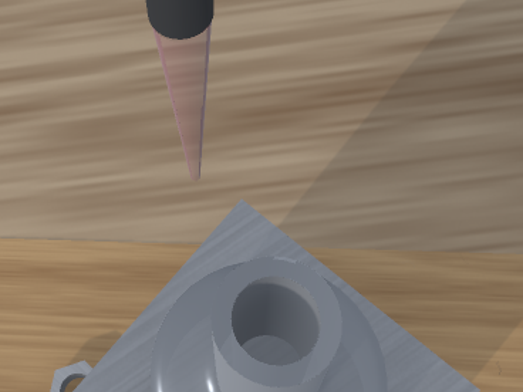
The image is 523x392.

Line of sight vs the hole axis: 11°
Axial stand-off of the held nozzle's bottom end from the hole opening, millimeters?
Unclear from nearly end-on: about 0 to 11 mm. A look from the side would settle it.
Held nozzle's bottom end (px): [195, 176]
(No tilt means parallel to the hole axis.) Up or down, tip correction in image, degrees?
Up 5°
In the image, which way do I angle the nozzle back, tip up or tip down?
Tip up
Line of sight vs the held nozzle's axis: 24°
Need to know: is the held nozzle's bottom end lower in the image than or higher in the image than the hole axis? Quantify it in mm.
Higher, 22 mm
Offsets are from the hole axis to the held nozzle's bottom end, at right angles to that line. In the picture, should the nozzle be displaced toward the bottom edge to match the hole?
Yes
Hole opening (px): [275, 320]
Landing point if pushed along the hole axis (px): [195, 181]
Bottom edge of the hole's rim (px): [279, 365]
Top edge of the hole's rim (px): [272, 276]
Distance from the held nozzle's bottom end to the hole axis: 24 mm
